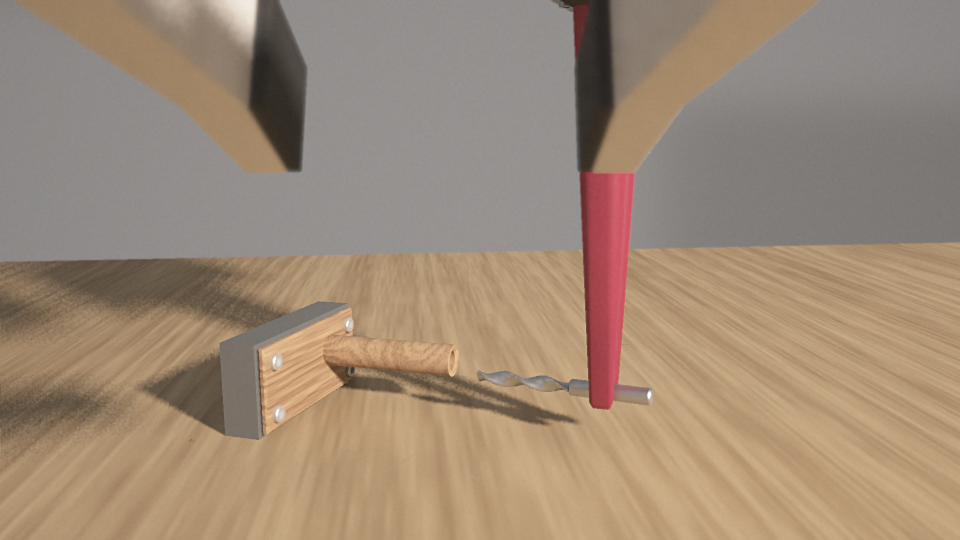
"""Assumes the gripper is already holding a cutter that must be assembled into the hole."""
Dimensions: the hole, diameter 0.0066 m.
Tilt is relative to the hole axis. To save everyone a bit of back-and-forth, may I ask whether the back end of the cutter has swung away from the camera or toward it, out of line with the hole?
Toward
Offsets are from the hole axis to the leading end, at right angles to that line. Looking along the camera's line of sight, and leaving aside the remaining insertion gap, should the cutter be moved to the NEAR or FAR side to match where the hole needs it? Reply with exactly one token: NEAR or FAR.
FAR
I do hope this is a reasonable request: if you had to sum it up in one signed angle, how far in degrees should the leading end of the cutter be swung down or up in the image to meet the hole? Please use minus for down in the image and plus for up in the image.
-2°
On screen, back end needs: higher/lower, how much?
Higher, 2°
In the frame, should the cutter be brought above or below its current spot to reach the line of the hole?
Above
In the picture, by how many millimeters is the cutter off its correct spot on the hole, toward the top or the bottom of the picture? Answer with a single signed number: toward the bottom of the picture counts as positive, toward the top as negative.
+4.4 mm
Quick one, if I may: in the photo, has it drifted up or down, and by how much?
Down, 4.4 mm
